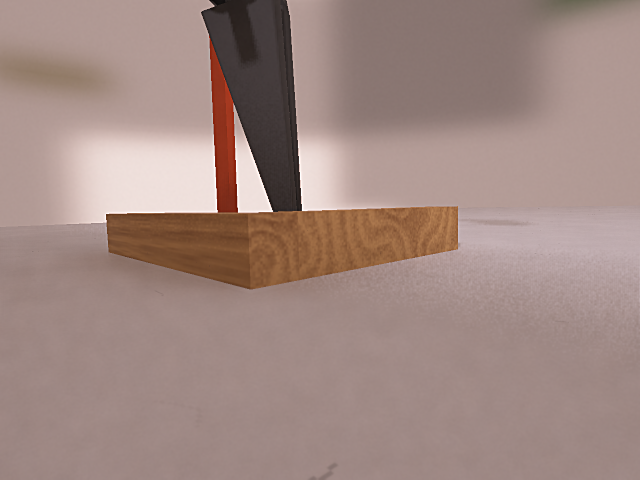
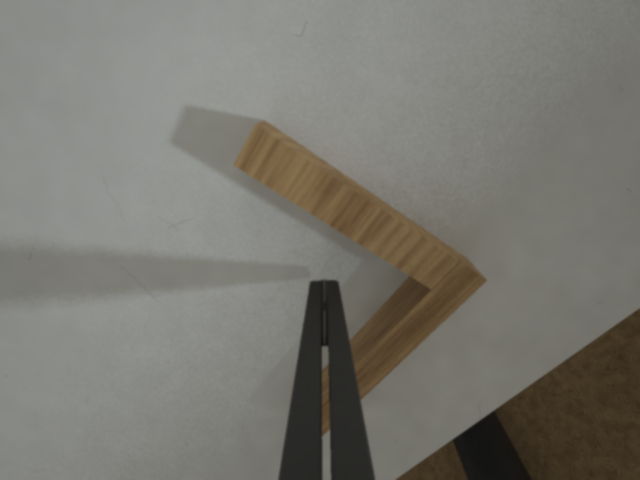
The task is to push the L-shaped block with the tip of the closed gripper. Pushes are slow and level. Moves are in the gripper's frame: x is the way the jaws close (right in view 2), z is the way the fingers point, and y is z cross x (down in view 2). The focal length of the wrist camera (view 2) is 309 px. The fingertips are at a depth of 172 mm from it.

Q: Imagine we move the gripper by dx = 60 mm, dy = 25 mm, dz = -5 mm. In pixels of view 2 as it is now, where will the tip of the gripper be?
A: (427, 319)

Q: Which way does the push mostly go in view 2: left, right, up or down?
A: right

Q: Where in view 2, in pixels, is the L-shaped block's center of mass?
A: (364, 300)

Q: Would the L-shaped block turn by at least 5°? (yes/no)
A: no
